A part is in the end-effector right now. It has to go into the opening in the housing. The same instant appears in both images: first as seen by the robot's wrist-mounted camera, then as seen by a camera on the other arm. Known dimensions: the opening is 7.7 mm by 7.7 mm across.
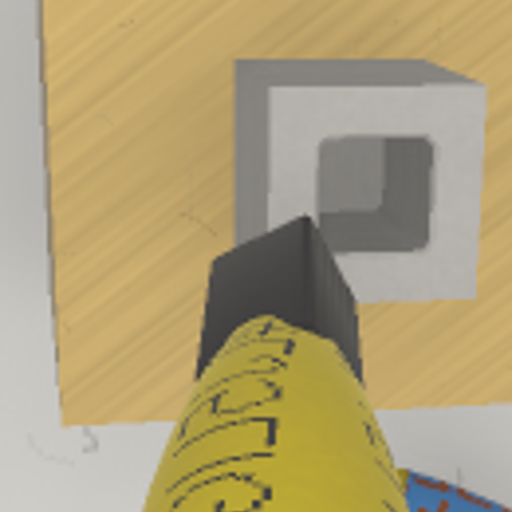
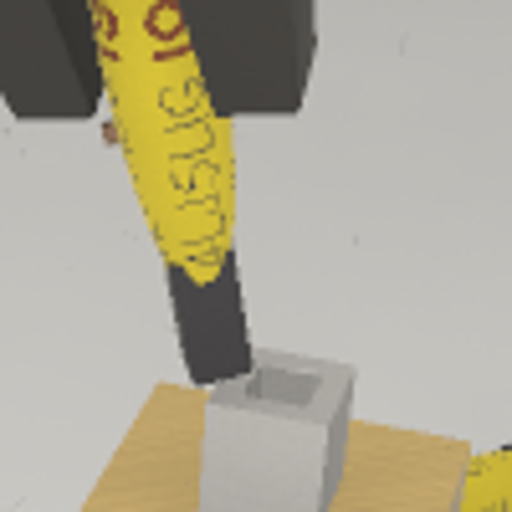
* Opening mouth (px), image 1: [376, 196]
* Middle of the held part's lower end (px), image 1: [284, 281]
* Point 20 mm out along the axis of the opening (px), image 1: [464, 270]
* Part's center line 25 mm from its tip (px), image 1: [279, 479]
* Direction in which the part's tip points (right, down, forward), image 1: [-0.01, -0.46, 0.89]
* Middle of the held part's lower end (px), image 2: [217, 364]
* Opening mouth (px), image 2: [282, 383]
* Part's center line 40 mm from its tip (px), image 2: [160, 46]
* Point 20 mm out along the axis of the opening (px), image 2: [297, 229]
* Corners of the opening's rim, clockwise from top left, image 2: [259, 362], [321, 374], [306, 406], [242, 393]
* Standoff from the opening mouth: 3.8 mm
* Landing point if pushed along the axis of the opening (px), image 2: [215, 392]
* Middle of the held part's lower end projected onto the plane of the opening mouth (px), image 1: [274, 267]
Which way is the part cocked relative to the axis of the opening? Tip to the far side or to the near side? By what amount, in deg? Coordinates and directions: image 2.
Far side, 6 degrees
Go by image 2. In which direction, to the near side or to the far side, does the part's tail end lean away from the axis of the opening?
Near side
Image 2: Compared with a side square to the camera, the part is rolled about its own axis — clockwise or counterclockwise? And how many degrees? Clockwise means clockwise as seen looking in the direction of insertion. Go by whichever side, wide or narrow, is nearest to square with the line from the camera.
Hard to tell from this view: somewhere between 20 degrees clockwise and 18 degrees counterclockwise. I'd look again from closer, or from another side.
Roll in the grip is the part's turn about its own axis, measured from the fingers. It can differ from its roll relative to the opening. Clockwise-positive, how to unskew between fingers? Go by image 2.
+29°
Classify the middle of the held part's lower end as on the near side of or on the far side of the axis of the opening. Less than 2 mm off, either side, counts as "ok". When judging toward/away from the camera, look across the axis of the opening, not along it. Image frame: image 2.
Near side
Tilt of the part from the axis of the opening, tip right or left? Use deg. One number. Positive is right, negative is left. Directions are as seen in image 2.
12
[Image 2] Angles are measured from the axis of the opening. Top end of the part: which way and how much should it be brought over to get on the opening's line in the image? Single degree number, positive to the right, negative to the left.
12°
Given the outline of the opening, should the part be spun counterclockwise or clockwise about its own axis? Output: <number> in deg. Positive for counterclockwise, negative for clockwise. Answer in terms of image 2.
-29
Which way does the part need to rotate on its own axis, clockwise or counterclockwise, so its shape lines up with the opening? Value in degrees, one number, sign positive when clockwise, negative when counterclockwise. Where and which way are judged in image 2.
29
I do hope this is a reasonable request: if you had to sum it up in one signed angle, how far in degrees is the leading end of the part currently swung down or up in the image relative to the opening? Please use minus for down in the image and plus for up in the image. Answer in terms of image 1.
+8°
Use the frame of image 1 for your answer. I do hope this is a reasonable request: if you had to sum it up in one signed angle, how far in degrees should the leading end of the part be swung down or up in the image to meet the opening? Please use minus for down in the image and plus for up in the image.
-8°
